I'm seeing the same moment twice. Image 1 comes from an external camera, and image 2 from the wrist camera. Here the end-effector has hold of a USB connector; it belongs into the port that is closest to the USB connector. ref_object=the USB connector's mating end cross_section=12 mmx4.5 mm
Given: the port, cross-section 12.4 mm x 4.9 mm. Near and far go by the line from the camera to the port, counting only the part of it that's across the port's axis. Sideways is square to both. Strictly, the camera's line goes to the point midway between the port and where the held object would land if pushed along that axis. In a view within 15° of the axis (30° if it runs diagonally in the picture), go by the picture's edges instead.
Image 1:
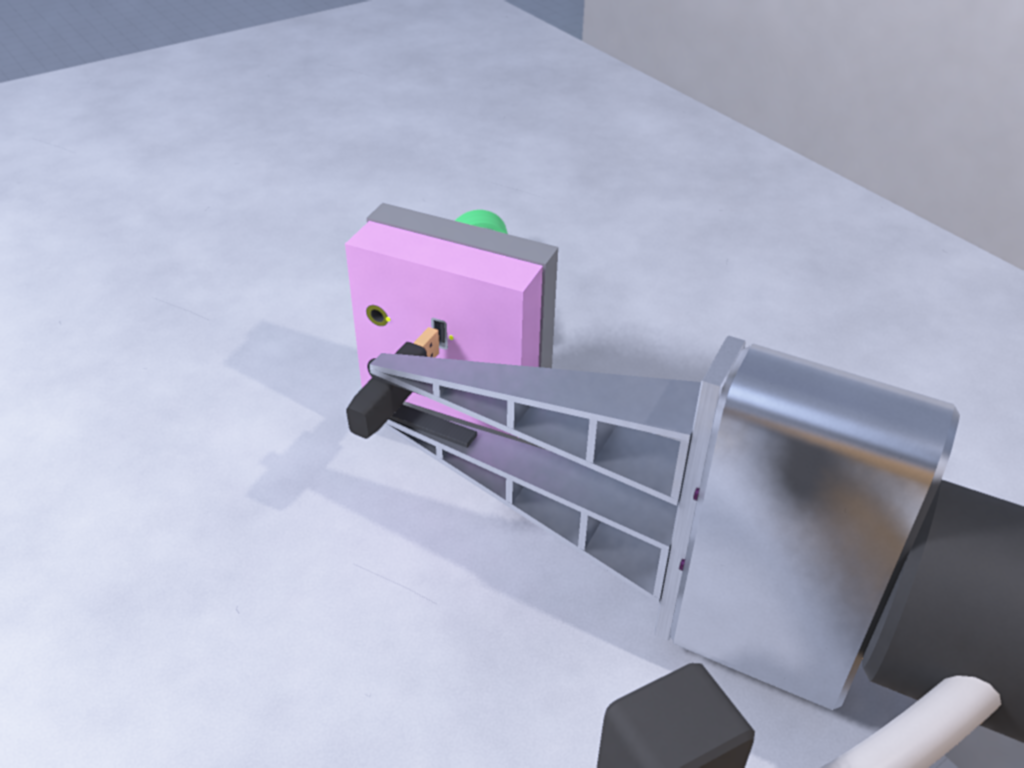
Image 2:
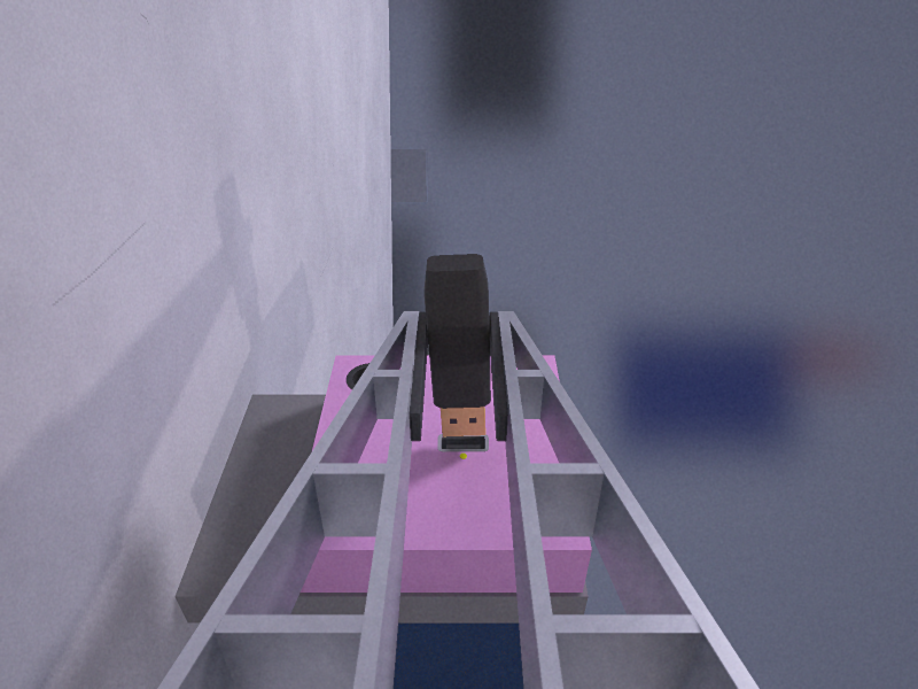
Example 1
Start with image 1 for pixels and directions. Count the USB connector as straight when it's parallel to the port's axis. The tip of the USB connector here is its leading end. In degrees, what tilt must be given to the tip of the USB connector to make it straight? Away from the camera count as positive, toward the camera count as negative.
+5°
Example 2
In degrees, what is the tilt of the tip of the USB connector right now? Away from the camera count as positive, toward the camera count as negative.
-5°
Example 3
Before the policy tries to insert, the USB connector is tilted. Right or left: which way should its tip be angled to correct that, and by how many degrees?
Left, 2 degrees
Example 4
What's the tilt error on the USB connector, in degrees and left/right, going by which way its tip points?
2° right
